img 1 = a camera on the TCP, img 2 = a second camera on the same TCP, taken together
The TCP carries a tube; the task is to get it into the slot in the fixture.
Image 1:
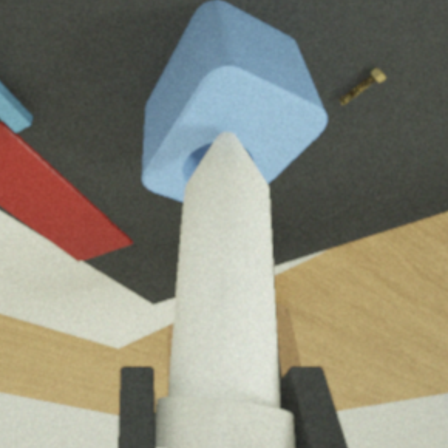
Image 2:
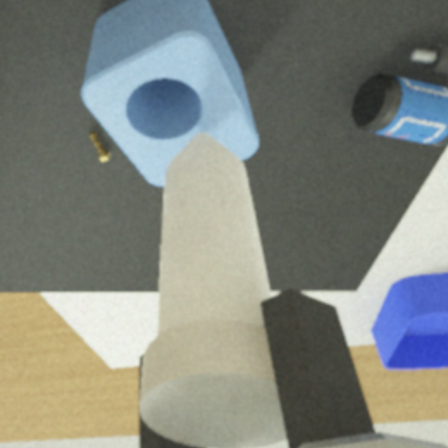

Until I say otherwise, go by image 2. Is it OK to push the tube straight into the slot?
Not yet. Swing the tube's tail end 2° right and 9° to the far side, pivoting on its tip. Move the tube 13.8 mm left and 12.8 mm to the near side. Then push it straight in.
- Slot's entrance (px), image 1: (217, 169)
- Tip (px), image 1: (226, 138)
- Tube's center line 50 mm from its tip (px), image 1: (224, 260)
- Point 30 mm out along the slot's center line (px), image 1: (224, 226)
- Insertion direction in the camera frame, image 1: [0.04, -0.80, 0.60]
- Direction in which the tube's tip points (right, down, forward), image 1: [0.13, -0.86, 0.49]
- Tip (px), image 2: (202, 139)
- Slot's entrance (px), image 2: (163, 110)
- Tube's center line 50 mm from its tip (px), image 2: (208, 230)
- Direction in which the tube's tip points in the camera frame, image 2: [0.08, -0.60, 0.79]
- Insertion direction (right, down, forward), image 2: [0.03, -0.71, 0.70]
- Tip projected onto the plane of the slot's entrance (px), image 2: (201, 133)
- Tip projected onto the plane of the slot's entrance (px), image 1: (225, 132)

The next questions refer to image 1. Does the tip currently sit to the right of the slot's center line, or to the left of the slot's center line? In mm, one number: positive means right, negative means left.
4.9

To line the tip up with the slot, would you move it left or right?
Left
